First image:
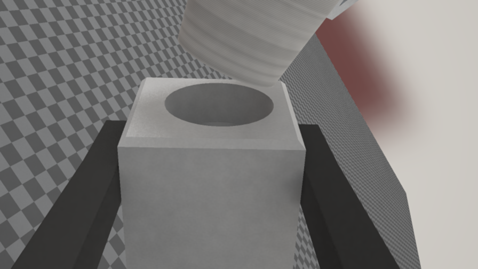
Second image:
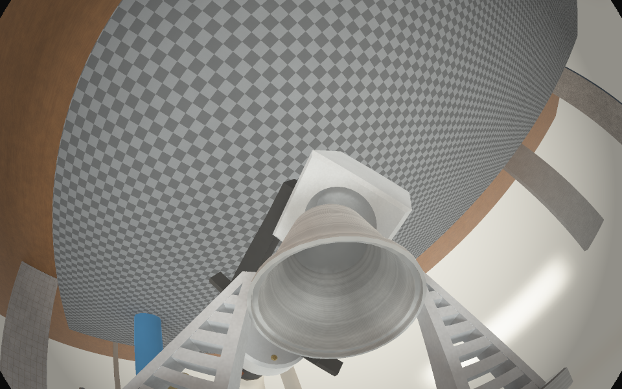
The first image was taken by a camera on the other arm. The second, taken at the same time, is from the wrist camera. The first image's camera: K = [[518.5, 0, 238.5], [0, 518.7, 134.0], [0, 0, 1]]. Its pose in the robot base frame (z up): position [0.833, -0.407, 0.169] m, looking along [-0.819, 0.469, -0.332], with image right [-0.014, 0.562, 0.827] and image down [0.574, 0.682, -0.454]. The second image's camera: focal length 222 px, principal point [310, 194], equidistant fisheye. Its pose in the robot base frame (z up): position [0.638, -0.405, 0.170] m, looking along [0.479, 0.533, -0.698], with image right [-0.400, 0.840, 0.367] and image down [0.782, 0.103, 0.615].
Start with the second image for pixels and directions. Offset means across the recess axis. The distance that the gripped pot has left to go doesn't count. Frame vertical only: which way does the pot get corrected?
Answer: Toward the top
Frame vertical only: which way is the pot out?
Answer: Toward the bottom
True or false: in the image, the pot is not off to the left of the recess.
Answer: True
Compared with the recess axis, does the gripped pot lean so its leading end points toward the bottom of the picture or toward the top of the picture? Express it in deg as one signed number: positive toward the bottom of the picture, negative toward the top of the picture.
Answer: -8
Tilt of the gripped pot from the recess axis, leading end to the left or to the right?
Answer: Left
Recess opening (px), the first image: [219, 102]
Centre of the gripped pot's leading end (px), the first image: [226, 61]
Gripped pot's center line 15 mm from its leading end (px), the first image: [248, 16]
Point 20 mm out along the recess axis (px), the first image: [220, 41]
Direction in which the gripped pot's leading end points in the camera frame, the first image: [-0.44, 0.83, 0.34]
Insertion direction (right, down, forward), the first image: [-0.04, 0.89, 0.45]
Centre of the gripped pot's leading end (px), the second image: [329, 242]
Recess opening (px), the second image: [338, 224]
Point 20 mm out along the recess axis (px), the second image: [323, 240]
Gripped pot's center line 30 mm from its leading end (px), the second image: [336, 294]
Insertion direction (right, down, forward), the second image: [0.40, -0.17, 0.90]
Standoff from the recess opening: 14.7 mm
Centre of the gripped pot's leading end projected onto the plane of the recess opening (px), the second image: [339, 230]
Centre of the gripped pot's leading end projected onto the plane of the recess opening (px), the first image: [225, 105]
